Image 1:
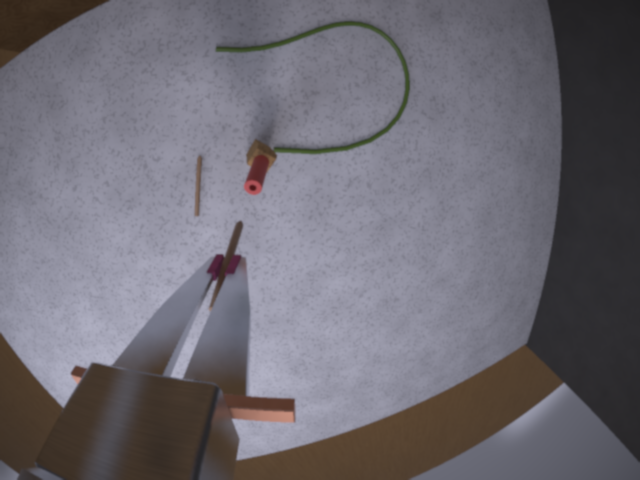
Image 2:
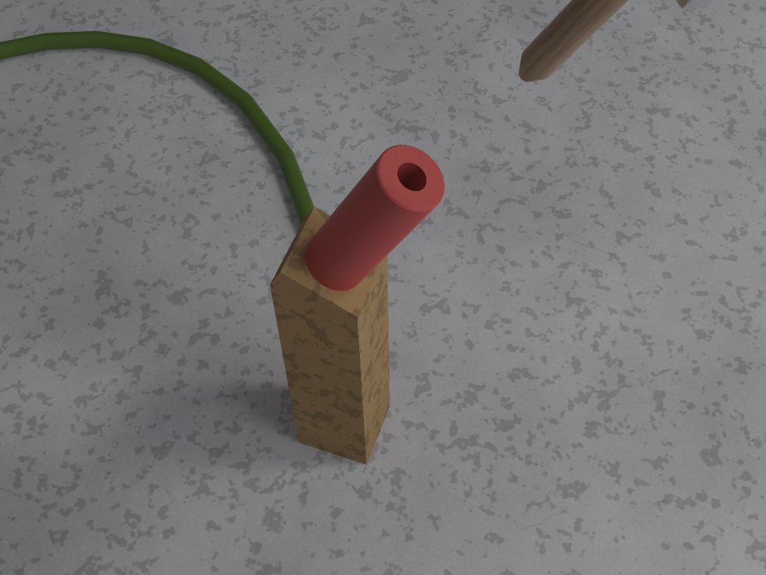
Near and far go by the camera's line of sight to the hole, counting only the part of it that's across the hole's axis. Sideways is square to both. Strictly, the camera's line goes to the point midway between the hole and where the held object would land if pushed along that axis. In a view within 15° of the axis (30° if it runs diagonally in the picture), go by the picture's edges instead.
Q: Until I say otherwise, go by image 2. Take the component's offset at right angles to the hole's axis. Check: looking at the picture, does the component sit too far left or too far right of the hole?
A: Too far right

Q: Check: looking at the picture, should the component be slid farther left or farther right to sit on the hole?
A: Farther left
